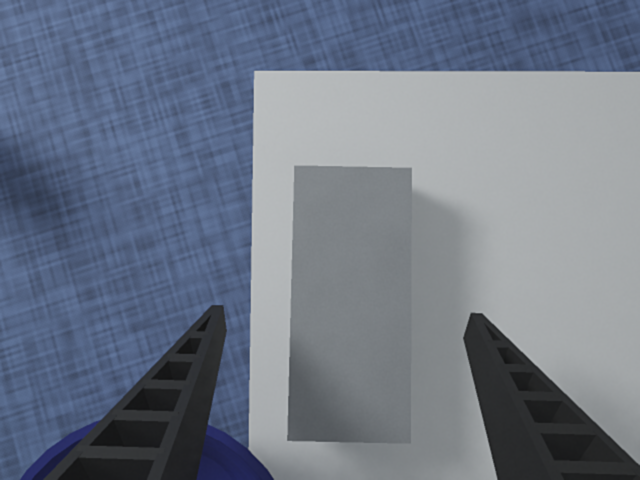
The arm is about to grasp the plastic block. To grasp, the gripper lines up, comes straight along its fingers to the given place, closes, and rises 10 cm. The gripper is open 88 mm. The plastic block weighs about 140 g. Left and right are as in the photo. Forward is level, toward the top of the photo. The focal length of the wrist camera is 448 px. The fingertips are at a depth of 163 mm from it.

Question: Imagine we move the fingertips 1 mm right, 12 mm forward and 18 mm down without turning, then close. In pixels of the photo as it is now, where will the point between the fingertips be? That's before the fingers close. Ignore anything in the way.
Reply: (345, 287)

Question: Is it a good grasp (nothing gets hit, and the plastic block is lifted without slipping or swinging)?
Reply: Yes
